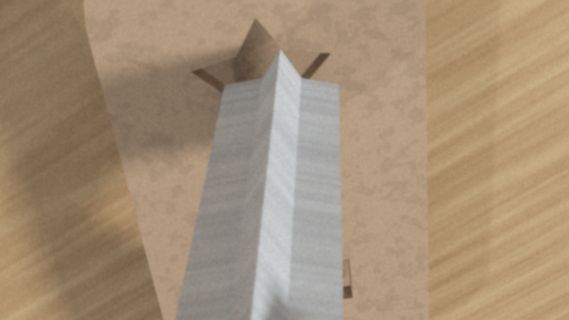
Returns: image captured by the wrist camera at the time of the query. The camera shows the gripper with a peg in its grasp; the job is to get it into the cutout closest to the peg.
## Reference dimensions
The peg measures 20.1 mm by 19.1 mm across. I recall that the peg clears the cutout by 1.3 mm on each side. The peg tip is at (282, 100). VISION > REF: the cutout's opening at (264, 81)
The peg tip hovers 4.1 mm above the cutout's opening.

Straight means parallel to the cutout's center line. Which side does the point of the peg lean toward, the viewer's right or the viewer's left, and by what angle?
The viewer's right, 8°

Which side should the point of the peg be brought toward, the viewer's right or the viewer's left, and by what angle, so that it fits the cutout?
The viewer's left, 8°

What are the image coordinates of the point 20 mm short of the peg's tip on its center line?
(275, 171)

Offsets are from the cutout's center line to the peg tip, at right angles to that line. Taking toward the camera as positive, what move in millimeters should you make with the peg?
2 mm

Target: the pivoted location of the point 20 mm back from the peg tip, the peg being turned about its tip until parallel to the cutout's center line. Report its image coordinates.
(293, 171)

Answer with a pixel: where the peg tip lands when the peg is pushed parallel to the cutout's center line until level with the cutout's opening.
(280, 88)

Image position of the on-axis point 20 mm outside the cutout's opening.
(272, 149)

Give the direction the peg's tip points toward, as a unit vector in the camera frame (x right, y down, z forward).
[0.00, -0.50, 0.87]

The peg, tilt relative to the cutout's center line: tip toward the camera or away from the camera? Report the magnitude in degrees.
1° away

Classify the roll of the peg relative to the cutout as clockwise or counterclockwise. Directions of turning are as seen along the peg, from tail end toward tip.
clockwise

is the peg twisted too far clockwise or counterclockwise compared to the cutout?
clockwise
